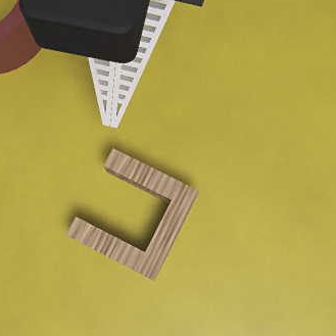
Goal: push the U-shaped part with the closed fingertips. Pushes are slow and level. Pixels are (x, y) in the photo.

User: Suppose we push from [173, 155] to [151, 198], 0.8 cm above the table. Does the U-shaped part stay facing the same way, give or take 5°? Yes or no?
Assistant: Yes
